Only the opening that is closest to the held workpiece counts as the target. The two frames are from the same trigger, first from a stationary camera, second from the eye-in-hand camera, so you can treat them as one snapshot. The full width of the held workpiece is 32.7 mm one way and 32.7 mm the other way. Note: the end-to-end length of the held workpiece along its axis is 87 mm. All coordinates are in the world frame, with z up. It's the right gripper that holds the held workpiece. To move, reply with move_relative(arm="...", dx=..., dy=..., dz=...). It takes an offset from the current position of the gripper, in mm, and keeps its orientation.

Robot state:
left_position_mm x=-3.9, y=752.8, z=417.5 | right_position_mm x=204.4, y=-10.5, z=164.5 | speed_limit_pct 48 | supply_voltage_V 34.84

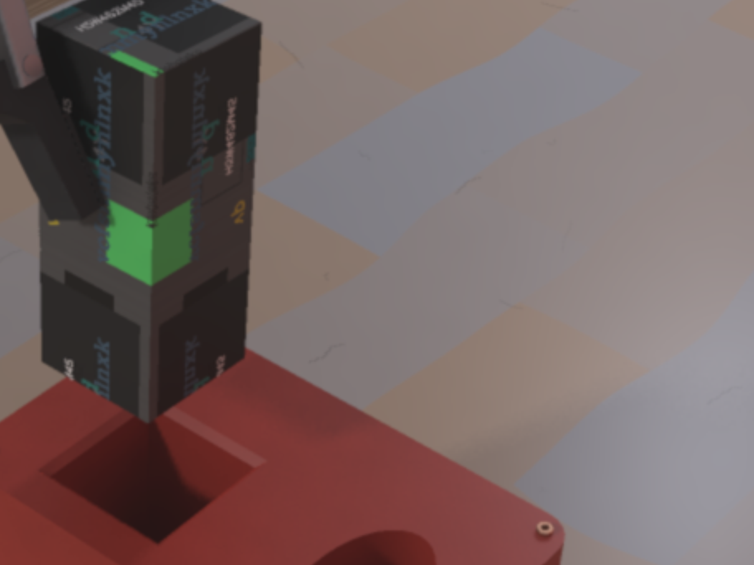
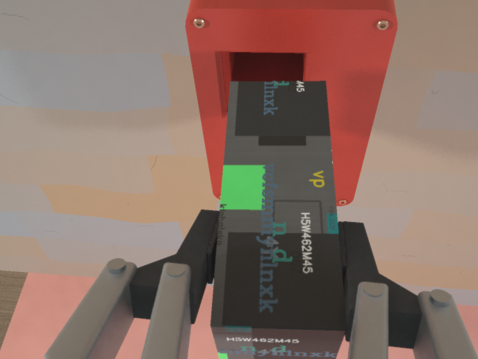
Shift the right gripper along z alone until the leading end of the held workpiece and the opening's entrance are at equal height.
move_relative(arm="right", dx=0.0, dy=0.0, dz=-22.6)
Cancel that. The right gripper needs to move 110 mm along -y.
move_relative(arm="right", dx=0.0, dy=-110.0, dz=0.0)
